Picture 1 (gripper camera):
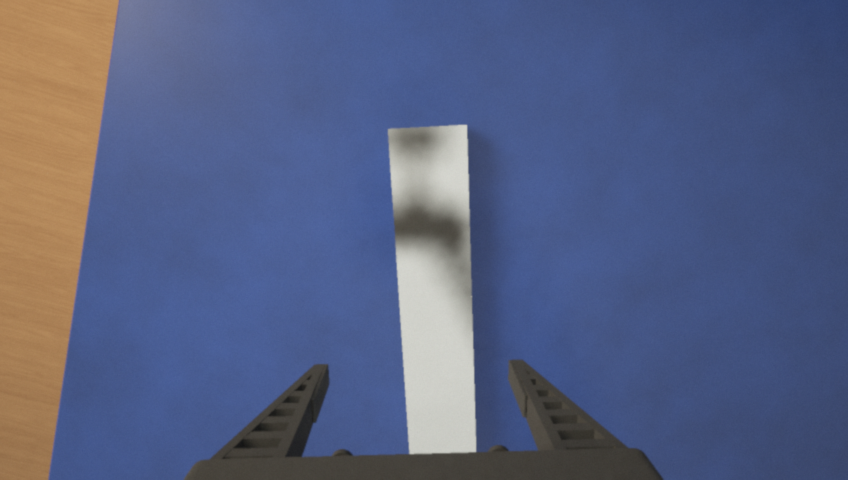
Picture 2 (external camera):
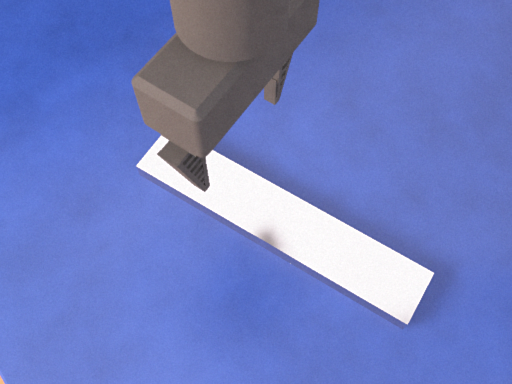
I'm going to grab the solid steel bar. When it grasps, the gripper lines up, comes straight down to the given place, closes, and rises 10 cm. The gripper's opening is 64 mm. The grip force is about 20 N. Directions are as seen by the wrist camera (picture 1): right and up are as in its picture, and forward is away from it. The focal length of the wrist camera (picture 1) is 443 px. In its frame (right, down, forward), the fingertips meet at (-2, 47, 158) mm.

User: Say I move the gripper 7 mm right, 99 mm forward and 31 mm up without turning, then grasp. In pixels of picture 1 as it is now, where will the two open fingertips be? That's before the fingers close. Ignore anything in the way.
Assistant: (378, 268) and (488, 265)

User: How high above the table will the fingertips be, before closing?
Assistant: 7 mm

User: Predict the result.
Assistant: It swings in the fingers, since they grip too far from its center of mass.

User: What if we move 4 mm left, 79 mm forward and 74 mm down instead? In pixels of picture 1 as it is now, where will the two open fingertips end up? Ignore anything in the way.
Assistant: (353, 467) and (473, 464)

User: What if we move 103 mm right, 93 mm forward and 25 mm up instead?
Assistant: (545, 279) and (657, 277)

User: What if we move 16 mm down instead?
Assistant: (329, 418) and (508, 413)

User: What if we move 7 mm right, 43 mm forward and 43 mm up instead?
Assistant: (364, 251) and (505, 248)
